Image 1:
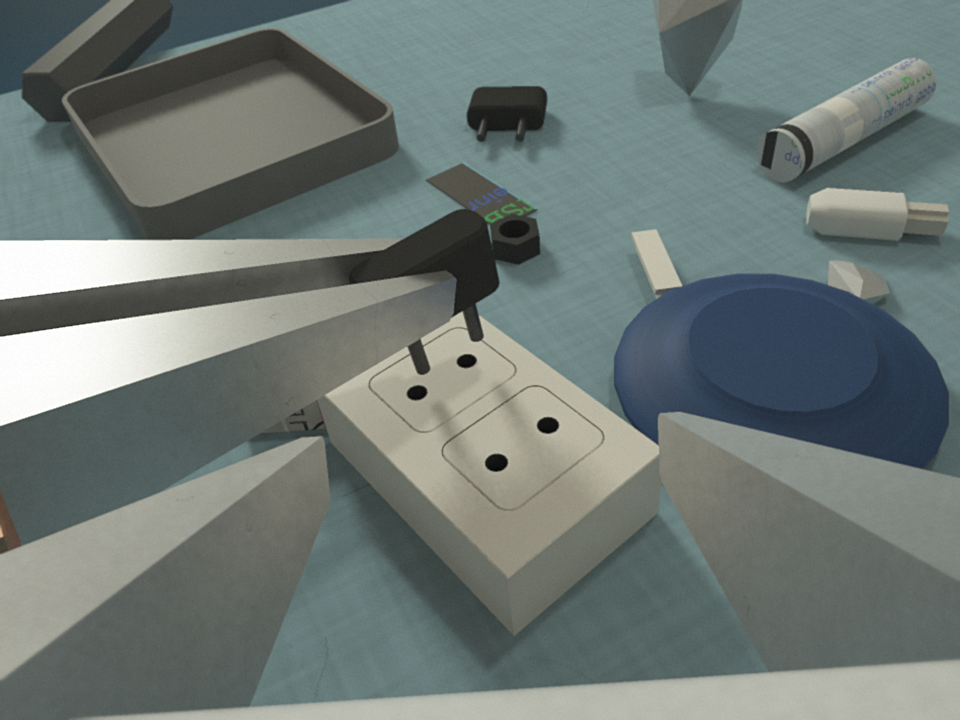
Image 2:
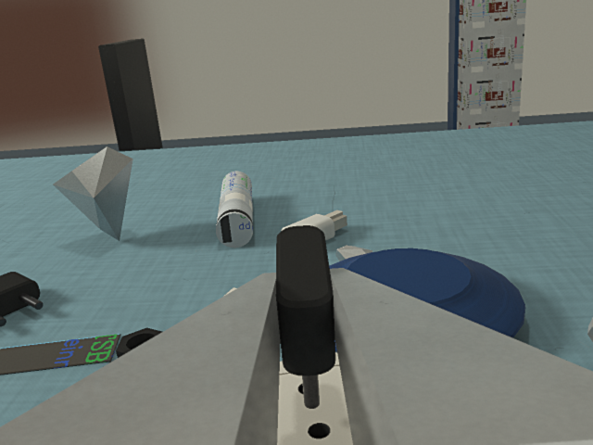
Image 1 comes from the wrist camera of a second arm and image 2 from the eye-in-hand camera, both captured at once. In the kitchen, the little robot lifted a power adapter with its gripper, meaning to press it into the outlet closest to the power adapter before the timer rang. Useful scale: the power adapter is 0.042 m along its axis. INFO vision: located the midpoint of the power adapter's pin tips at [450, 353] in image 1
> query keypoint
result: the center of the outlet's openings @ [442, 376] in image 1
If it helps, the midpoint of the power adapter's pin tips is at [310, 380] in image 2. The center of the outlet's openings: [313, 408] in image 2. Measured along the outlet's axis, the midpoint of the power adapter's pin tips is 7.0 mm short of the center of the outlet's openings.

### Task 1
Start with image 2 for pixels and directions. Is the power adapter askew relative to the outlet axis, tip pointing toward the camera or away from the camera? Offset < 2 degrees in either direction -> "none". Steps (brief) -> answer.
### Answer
Tip at [310, 380]
30 mm back along its center line: [304, 296]
If it were straight, that would be at [302, 289]
The difference has a component of 6.2 px toward the camera
At about 1.75 px/mm, that's 6.2 / 1.75 = 3.5 mm
Its rear end leans asin(3.5 / 30) = 7° that way, so its tip points away from the camera
So: away
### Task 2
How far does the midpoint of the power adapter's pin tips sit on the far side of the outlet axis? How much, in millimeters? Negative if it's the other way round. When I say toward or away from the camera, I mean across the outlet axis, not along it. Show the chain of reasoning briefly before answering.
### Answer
Image 2: tip at [310, 380], outlet at [313, 408]
Image 1: tip at [450, 353], outlet at [442, 376]
Let g be the gap along the axis, d the offset away from image 2's camera, and s the offset to the right in image 2
s ≈ -0.1 mm
In image 2 it looks 7.9 mm out along the axis: 0.77 g + 0.64 d = 7.9
In image 1 it looks 3.6 mm across the axis (right is positive): 0.91 d + 0.42 s = 3.6
Solving: g = 6.9 mm, d = 4.0 mm
So: 4.0
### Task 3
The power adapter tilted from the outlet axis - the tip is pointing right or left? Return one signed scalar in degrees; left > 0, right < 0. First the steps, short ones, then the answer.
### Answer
Tip at [310, 380]
30 mm back along its center line: [304, 296]
If it were straight, that would be at [302, 289]
The difference has a component of 1.5 px right
At about 3.66 px/mm, that's 1.5 / 3.66 = 0.4 mm
Its rear end leans asin(0.4 / 30) = 1° that way, so its tip points left
So: 1
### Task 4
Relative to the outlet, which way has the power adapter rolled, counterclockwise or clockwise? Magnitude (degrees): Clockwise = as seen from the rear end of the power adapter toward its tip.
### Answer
7 degrees clockwise
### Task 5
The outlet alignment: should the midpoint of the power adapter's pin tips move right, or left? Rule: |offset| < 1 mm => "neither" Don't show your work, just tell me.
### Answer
neither
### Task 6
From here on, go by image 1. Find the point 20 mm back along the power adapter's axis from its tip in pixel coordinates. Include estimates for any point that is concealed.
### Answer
[436, 306]
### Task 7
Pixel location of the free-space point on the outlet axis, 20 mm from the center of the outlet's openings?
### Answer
[434, 327]
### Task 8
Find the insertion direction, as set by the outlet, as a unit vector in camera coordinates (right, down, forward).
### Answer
[0.08, 0.72, 0.69]
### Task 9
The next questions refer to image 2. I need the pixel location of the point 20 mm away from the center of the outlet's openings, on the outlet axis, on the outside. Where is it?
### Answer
[308, 350]
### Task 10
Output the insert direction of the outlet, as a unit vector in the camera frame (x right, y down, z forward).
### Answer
[0.08, 0.93, 0.36]
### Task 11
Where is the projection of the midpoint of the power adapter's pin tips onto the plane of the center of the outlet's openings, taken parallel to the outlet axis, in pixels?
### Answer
[312, 399]
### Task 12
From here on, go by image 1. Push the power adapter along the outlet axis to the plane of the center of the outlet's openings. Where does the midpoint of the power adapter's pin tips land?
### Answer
[453, 370]
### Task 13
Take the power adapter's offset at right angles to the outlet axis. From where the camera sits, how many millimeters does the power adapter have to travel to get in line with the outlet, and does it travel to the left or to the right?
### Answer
3.5 mm, to the left
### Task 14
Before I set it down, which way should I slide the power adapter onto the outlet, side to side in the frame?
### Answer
Left
